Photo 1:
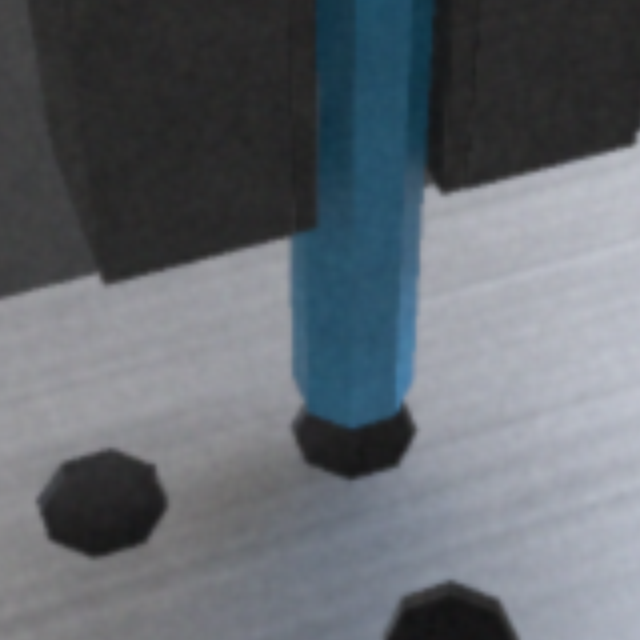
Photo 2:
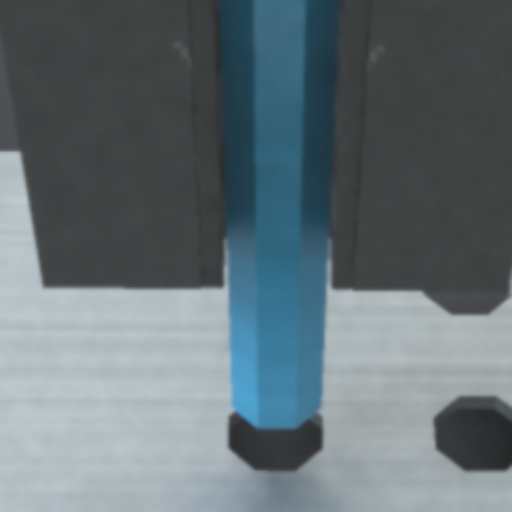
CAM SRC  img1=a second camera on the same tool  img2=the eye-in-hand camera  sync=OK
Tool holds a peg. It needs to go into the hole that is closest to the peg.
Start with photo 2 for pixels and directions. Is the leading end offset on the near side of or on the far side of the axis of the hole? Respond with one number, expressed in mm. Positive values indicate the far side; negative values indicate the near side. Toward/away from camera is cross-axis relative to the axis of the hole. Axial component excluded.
0

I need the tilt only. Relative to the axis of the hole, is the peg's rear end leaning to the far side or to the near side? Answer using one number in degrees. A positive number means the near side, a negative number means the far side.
0

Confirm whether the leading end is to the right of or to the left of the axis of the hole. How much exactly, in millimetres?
0 mm
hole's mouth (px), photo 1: (353, 428)
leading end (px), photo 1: (353, 382)
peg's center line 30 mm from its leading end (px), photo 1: (357, 34)
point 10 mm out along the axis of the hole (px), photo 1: (355, 333)
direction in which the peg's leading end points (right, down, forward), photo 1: [-0.04, 0.63, 0.77]
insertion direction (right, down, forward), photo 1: [-0.04, 0.63, 0.77]
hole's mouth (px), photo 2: (275, 432)
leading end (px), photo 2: (276, 395)
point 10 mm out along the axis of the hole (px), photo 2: (276, 354)
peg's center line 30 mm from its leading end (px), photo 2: (278, 109)
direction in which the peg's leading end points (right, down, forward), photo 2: [-0.04, 0.63, 0.77]
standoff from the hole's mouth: 5 mm
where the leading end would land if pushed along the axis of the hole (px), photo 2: (276, 432)
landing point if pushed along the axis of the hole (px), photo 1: (352, 427)
